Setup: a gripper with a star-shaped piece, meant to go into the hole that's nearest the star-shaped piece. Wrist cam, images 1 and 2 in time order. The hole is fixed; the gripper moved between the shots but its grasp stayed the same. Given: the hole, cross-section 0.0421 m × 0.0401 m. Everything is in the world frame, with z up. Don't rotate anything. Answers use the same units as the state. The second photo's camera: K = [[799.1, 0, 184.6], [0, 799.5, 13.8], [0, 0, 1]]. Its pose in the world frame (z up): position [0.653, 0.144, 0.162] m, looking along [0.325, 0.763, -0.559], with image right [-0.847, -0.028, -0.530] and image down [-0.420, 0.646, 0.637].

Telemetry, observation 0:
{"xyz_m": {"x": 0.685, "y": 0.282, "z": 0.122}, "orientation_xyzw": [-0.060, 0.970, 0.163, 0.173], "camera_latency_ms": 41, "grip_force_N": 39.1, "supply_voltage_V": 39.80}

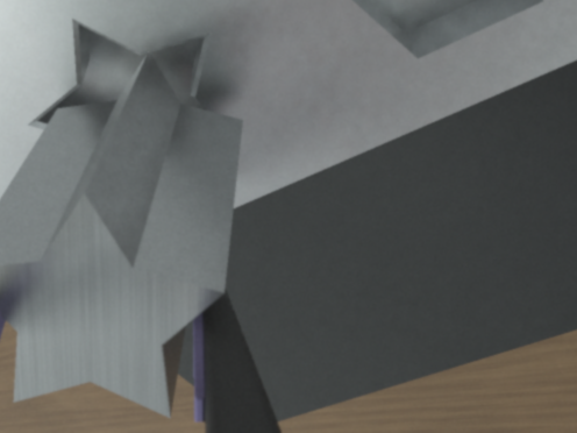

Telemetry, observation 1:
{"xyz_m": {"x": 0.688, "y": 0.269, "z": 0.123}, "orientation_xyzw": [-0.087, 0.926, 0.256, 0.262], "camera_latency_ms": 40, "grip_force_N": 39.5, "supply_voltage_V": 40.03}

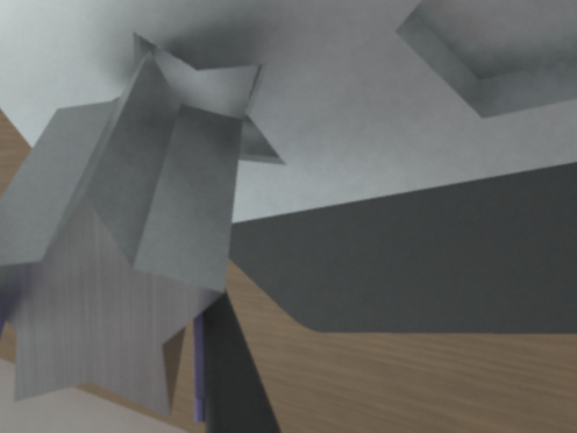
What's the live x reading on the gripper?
0.688 m
